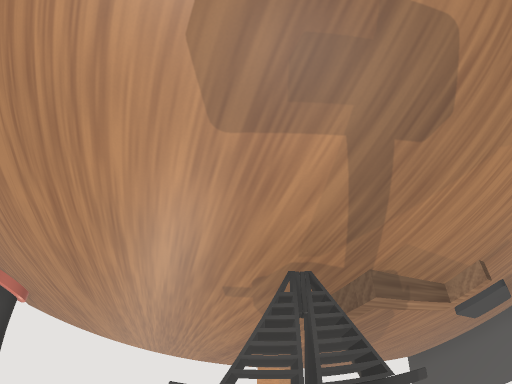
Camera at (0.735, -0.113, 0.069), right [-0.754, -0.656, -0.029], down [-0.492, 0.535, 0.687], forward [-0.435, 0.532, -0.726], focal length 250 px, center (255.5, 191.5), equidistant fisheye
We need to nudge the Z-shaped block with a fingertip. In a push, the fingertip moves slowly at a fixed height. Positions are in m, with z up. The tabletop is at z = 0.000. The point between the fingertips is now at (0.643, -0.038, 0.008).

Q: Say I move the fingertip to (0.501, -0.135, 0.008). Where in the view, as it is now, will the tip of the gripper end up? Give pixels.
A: (490, 266)

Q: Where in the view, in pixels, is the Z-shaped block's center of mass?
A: (415, 294)

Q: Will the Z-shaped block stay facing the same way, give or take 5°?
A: No.
